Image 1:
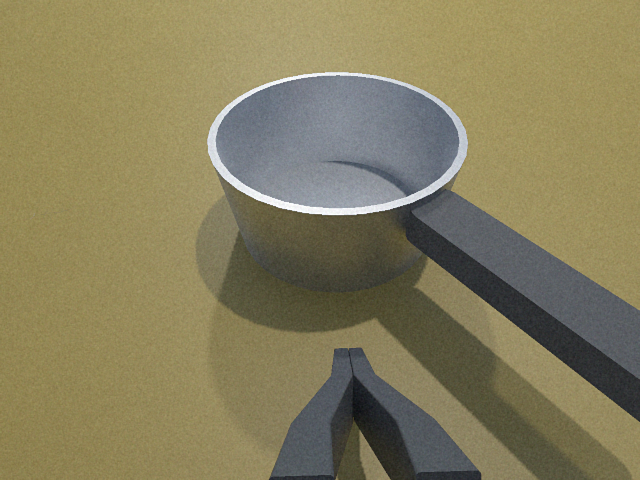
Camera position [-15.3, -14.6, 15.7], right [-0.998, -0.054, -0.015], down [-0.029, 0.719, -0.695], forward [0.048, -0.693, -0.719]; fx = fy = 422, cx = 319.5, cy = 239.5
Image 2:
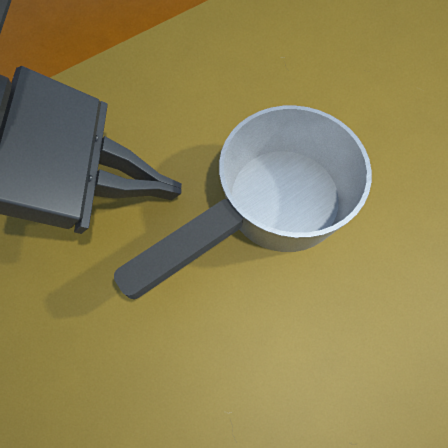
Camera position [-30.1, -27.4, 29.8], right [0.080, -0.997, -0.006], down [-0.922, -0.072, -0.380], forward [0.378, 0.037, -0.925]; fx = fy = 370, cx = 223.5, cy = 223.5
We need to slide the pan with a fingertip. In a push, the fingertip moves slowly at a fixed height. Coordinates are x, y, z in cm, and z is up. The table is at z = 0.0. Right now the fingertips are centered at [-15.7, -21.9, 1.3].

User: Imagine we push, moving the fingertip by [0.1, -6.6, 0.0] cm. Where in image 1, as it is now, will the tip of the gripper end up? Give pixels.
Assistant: [346, 239]

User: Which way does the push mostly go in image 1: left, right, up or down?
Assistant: up

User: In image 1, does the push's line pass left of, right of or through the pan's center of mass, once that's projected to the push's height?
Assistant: Through it

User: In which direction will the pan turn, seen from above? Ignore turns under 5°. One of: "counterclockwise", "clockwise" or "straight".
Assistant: straight

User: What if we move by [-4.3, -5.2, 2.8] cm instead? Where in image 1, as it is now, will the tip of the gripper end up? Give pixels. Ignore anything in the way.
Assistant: [459, 219]
